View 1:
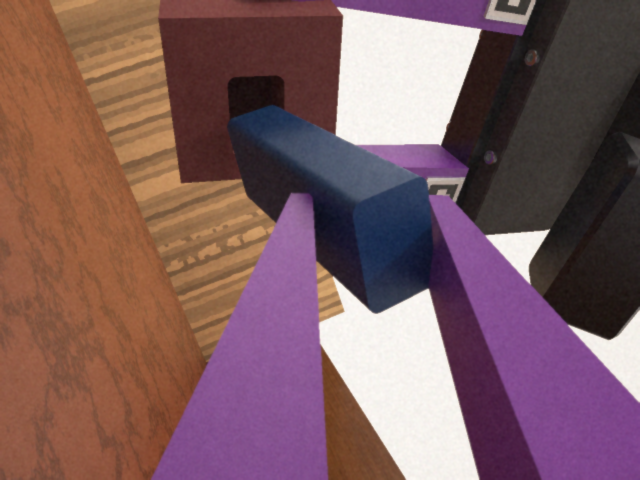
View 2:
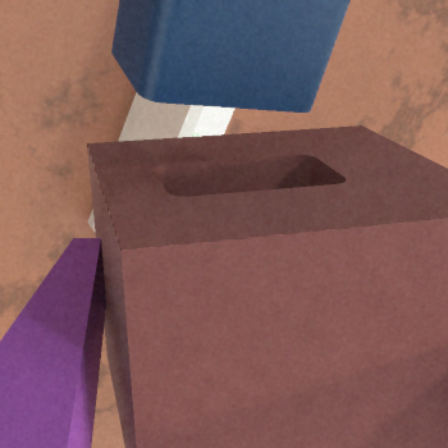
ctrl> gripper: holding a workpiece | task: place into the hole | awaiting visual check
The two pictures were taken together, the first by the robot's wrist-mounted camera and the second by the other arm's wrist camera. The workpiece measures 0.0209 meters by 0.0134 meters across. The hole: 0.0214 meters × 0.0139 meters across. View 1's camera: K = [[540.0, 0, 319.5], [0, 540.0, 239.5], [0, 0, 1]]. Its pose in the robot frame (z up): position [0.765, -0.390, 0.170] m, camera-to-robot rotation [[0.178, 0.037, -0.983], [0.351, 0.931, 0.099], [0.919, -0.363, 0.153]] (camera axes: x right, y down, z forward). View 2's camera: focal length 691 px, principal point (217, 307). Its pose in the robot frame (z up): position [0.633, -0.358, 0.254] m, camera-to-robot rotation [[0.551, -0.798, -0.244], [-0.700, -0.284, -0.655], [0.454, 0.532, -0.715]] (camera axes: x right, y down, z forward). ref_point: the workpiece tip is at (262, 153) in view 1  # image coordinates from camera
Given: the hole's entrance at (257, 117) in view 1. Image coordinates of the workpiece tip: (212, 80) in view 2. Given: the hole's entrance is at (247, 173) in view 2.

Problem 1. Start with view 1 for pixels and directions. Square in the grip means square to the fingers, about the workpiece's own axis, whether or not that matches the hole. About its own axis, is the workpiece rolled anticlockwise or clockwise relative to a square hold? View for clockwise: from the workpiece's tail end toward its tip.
anticlockwise
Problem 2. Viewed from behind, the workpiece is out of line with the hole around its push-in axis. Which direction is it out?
Counterclockwise
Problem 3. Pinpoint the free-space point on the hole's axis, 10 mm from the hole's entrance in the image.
(261, 135)
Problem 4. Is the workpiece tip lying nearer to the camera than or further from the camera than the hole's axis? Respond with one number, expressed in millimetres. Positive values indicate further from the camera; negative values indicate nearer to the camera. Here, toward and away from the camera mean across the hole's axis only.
4.1
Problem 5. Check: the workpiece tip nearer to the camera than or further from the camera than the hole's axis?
further
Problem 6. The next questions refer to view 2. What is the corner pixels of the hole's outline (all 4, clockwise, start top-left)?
(150, 165), (310, 153), (352, 182), (170, 198)
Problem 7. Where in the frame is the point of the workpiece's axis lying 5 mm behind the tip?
(223, 36)
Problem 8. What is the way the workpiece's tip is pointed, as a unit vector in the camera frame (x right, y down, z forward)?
[-0.25, 0.75, 0.62]
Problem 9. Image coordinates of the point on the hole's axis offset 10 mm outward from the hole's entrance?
(248, 88)
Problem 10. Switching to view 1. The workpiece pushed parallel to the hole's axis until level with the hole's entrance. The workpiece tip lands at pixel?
(257, 132)
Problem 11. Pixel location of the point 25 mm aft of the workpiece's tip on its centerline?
(307, 185)
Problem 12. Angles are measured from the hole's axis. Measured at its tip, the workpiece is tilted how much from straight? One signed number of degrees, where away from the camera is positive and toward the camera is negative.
+9°
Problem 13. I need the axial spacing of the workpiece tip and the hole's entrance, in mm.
11.1
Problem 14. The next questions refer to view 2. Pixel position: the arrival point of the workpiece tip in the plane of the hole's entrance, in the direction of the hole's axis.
(213, 176)
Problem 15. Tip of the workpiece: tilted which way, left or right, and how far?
15° to the left
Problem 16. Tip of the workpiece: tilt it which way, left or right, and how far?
15° to the right
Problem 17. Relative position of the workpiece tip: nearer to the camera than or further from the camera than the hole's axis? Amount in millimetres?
1.0 mm nearer
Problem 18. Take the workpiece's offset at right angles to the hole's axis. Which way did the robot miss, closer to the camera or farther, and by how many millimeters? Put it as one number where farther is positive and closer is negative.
-1.0 mm
